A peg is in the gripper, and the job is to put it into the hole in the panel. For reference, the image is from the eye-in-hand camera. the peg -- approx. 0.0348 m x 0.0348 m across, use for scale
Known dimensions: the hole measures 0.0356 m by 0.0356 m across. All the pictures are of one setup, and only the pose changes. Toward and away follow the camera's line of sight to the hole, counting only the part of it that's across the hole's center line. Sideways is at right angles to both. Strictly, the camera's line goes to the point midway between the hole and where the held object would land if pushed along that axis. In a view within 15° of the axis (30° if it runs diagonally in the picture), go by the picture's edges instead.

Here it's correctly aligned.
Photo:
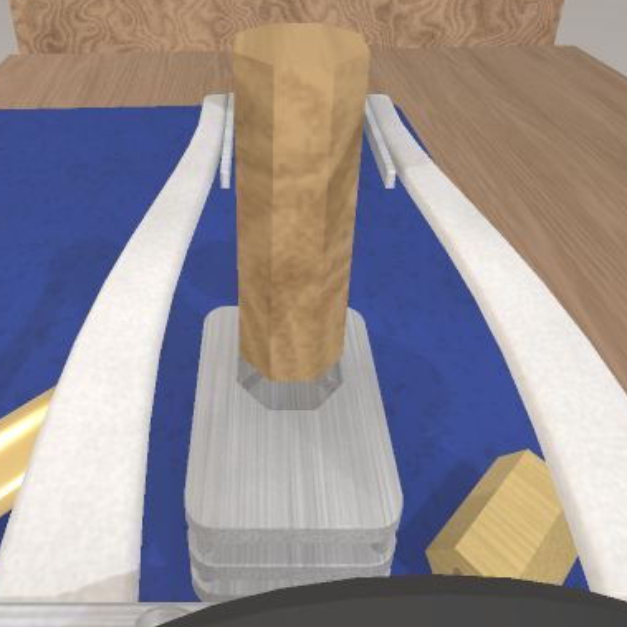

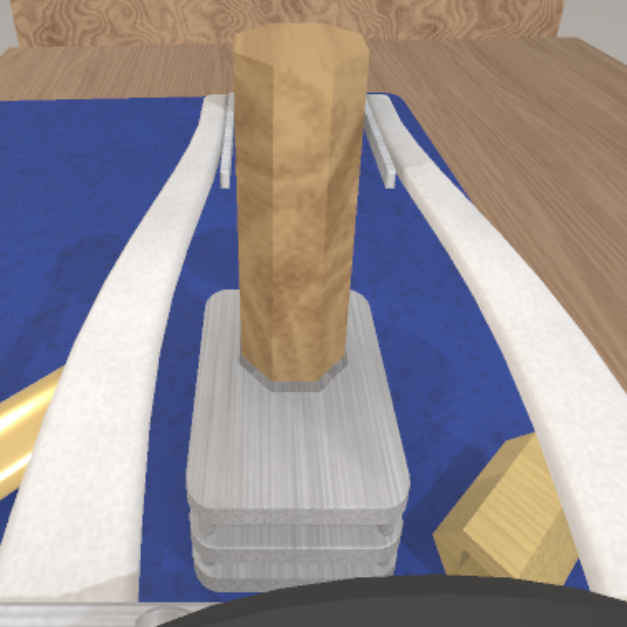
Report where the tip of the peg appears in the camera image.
(291, 337)
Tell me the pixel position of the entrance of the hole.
(292, 345)
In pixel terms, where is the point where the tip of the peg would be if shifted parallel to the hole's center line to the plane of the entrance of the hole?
(291, 345)

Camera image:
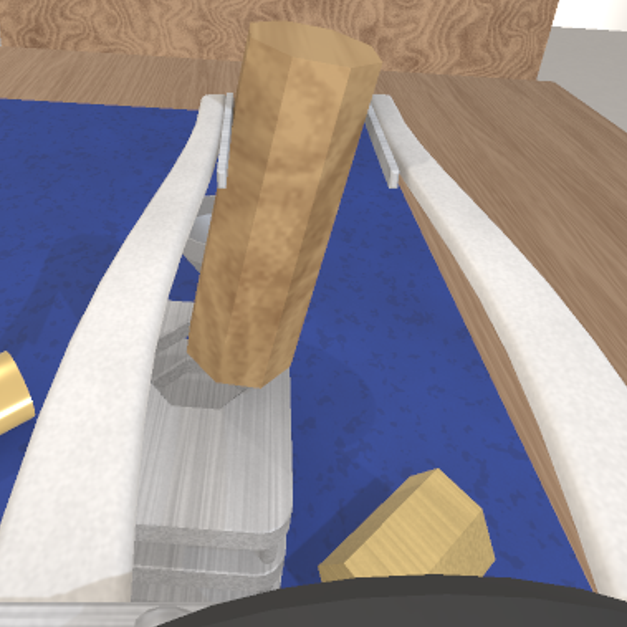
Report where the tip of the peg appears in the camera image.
(239, 342)
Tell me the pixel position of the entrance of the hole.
(202, 360)
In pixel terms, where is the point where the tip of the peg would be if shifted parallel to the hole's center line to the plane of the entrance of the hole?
(237, 361)

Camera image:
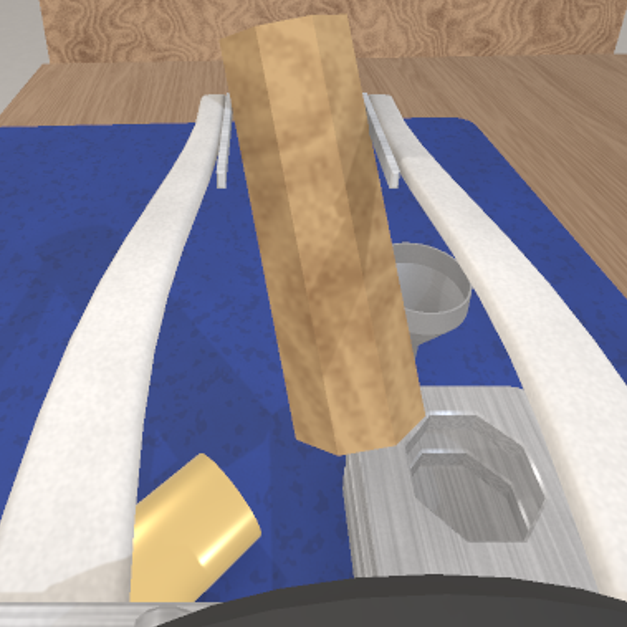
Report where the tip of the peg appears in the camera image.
(356, 413)
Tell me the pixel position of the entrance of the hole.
(472, 469)
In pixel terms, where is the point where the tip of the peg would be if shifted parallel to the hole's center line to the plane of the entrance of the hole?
(351, 460)

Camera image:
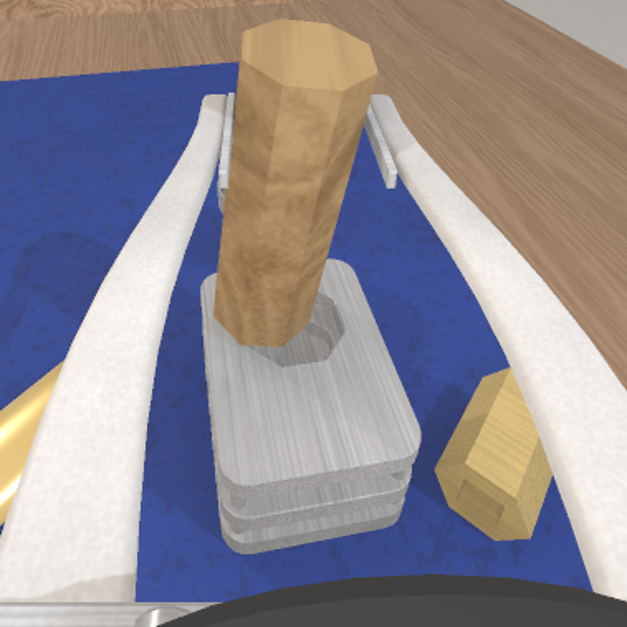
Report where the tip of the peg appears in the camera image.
(261, 303)
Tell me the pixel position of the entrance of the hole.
(292, 319)
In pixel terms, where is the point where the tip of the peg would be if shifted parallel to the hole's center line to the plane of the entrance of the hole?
(261, 309)

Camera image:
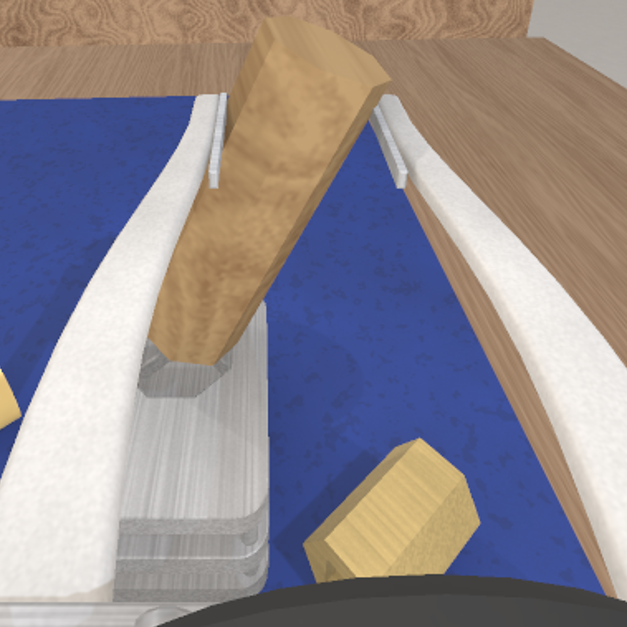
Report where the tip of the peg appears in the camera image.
(188, 318)
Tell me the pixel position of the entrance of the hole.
(178, 349)
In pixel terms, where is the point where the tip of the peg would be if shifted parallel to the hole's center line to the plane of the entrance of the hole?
(190, 337)

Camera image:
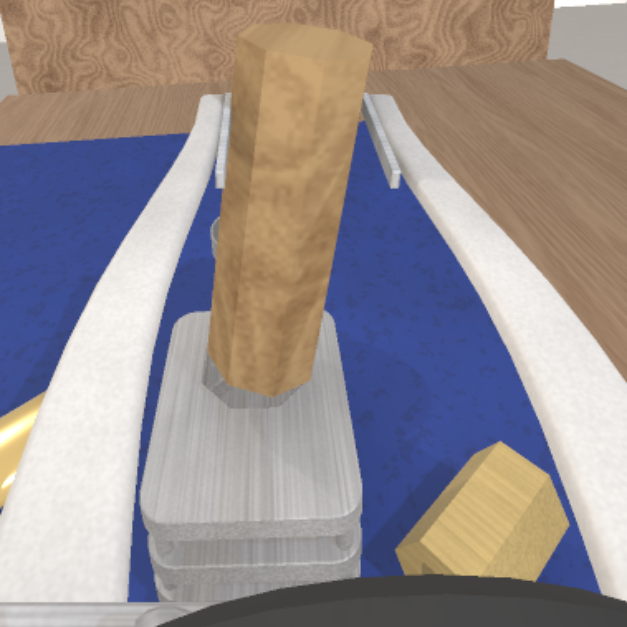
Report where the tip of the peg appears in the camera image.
(262, 350)
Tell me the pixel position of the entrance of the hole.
(255, 363)
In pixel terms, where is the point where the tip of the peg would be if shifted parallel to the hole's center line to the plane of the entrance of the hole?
(264, 376)

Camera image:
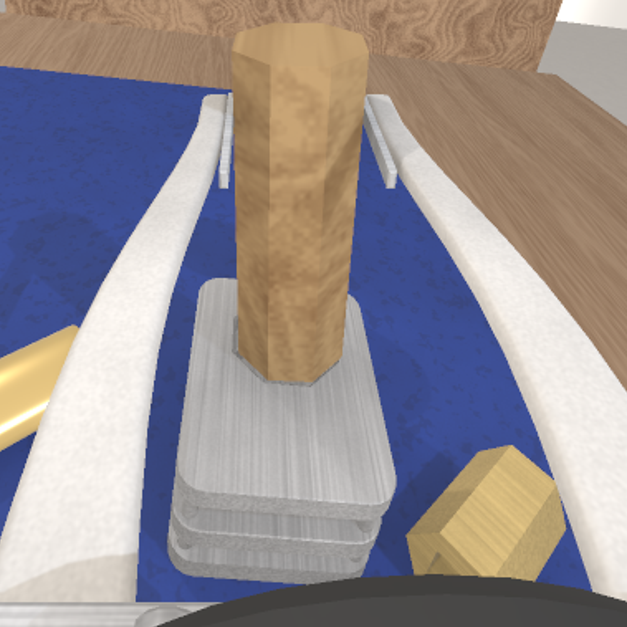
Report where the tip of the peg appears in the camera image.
(290, 337)
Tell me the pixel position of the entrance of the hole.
(284, 339)
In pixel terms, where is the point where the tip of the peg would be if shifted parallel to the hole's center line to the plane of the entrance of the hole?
(288, 344)
